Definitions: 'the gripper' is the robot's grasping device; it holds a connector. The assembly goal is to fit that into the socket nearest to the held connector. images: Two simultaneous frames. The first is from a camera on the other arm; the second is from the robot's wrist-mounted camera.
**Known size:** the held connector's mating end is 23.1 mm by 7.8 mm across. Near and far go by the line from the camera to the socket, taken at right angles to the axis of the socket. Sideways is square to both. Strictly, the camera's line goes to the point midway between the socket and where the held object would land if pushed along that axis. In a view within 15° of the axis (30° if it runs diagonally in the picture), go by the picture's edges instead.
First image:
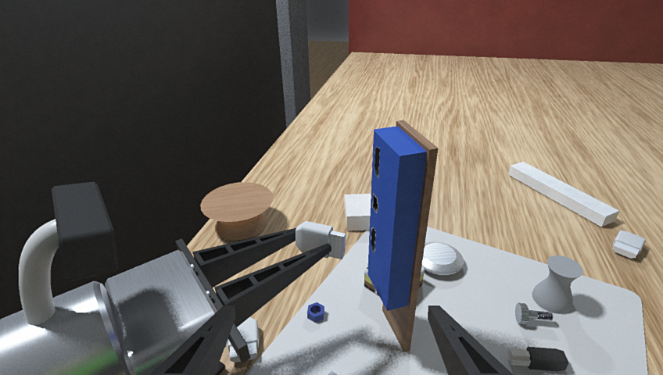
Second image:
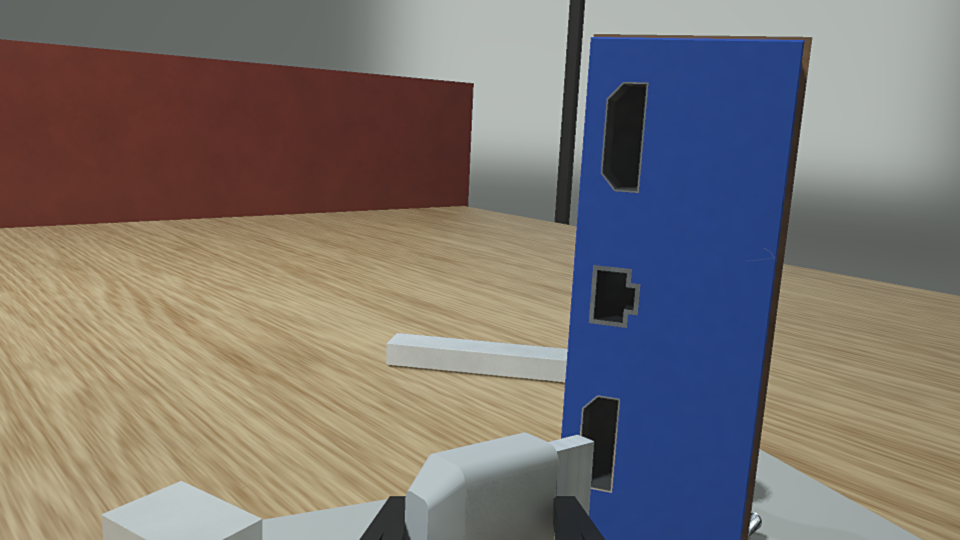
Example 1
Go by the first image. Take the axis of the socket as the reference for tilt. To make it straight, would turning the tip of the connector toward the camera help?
No

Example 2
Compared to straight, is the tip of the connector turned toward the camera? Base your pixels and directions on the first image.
Yes

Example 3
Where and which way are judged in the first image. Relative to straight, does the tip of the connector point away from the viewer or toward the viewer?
toward

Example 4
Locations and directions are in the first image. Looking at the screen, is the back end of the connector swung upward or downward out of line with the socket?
upward
